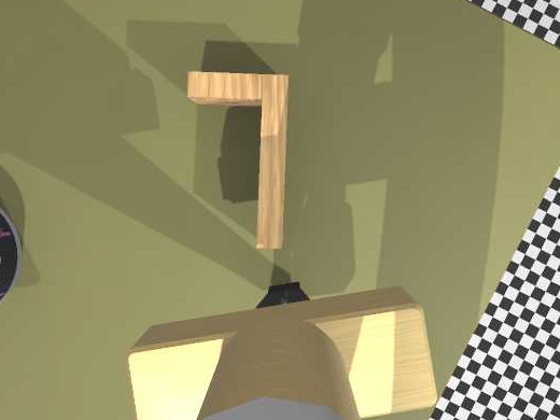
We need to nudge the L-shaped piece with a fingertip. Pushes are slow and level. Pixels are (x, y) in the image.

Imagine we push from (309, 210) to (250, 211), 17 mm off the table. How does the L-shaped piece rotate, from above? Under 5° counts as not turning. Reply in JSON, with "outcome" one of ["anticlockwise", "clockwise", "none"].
{"outcome": "clockwise"}
